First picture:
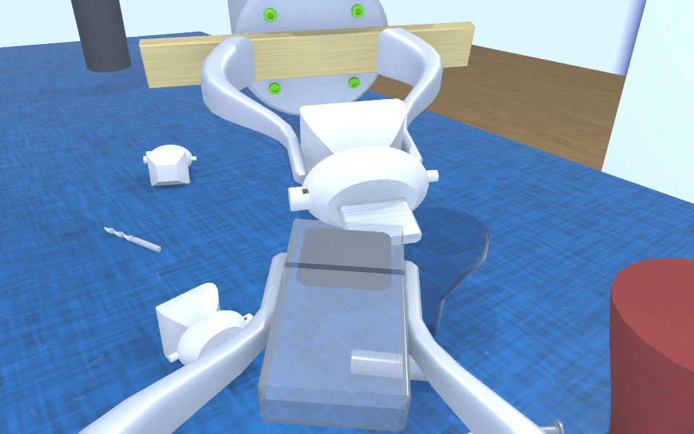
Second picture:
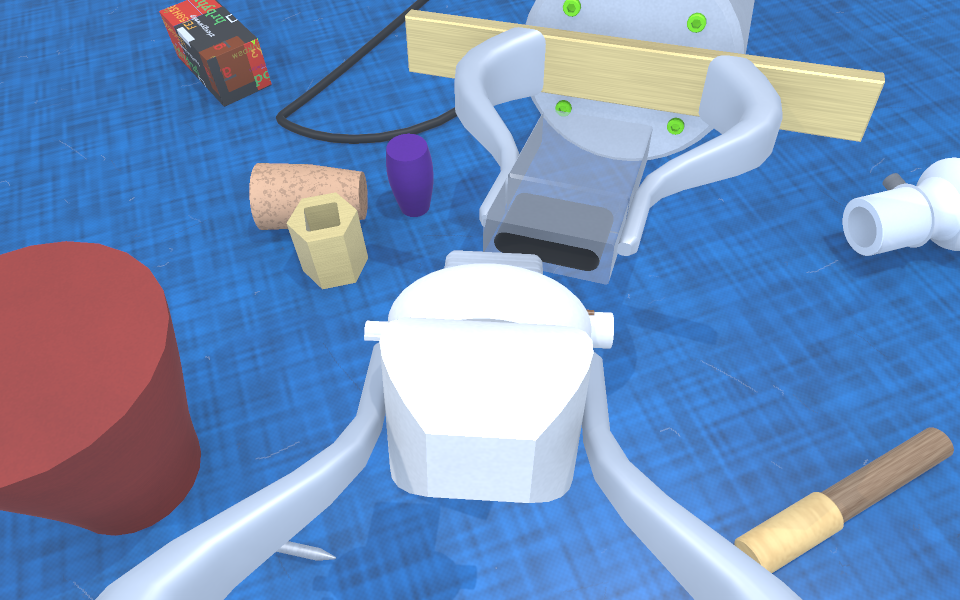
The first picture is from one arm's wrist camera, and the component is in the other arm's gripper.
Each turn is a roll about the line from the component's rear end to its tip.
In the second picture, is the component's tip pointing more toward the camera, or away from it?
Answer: Away
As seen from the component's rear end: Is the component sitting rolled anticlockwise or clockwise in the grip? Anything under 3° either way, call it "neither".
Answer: neither
